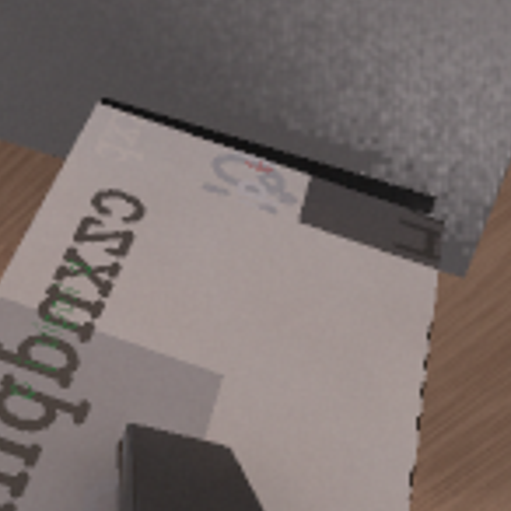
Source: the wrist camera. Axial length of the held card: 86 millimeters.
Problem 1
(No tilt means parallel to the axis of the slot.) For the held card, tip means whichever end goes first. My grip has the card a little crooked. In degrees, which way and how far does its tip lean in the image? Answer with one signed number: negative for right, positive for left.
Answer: -14°
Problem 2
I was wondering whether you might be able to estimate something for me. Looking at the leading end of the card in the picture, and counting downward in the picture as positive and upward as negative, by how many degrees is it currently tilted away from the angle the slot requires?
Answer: -19°
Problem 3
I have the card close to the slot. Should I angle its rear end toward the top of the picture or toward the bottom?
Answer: Top
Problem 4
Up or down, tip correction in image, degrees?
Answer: Down 19°
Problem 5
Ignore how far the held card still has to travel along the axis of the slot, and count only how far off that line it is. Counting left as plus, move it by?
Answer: -2 mm
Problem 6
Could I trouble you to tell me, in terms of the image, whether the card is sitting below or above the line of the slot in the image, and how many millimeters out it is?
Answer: Above, 2 mm
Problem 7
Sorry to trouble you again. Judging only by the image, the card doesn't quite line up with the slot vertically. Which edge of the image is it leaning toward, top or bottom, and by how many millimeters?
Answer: Top, 2 mm
